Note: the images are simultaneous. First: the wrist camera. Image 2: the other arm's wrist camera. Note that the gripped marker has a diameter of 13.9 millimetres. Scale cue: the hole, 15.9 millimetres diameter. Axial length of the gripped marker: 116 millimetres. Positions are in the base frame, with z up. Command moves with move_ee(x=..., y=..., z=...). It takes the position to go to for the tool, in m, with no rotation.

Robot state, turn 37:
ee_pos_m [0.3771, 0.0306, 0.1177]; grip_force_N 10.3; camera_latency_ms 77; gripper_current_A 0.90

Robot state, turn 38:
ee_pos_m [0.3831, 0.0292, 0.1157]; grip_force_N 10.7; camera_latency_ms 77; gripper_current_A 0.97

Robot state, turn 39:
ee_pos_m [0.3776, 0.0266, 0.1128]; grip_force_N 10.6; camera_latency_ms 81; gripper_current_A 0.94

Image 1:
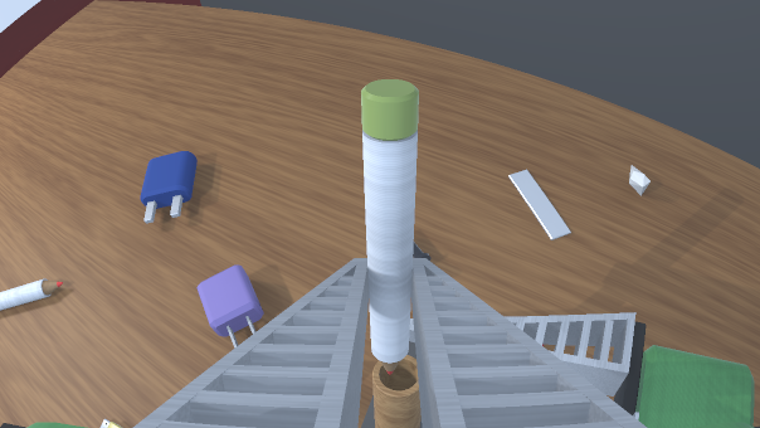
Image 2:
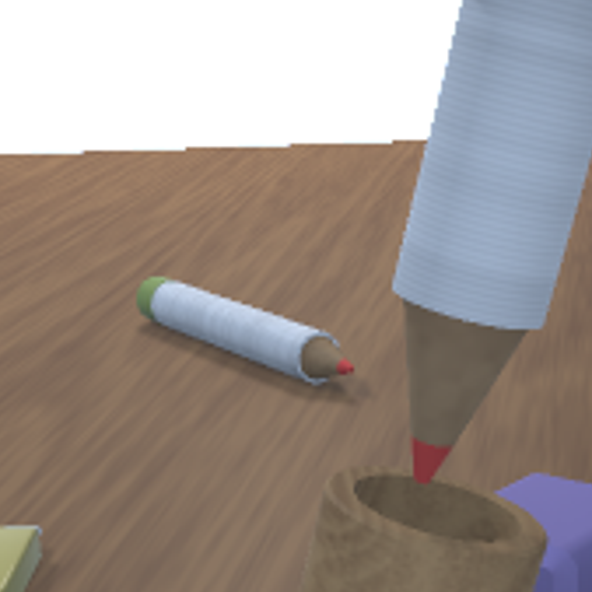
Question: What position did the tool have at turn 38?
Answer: [0.3831, 0.0292, 0.1157]
